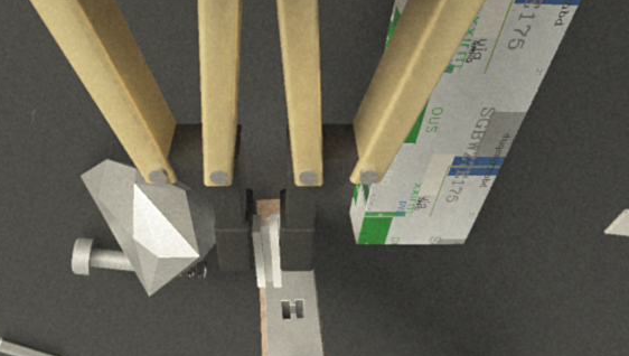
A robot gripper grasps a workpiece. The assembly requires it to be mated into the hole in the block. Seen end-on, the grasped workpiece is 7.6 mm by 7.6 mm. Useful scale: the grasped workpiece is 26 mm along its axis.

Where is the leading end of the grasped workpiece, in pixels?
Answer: (270, 278)
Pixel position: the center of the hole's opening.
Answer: (293, 309)
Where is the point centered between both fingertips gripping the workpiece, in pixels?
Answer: (267, 250)
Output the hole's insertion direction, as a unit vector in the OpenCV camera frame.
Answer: [0.03, 0.66, 0.75]
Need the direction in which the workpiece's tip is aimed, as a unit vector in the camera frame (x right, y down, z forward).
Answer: [0.04, 0.67, 0.74]
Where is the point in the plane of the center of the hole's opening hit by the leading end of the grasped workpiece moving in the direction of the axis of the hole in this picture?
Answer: (272, 317)
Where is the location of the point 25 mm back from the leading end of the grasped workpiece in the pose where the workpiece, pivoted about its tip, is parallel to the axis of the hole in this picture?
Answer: (266, 225)
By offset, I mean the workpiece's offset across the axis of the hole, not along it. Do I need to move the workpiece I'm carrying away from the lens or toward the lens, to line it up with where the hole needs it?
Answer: I need to move it away from the lens.
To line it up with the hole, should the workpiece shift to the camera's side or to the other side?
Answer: the other side
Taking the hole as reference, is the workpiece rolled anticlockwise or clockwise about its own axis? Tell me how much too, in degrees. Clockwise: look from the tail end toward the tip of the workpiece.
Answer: clockwise, 3°
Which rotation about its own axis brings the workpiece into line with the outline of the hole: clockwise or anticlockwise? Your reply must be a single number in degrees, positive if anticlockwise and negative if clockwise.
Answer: 3
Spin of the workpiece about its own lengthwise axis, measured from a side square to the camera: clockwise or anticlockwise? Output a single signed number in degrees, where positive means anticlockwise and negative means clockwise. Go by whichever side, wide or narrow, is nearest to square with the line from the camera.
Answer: -4
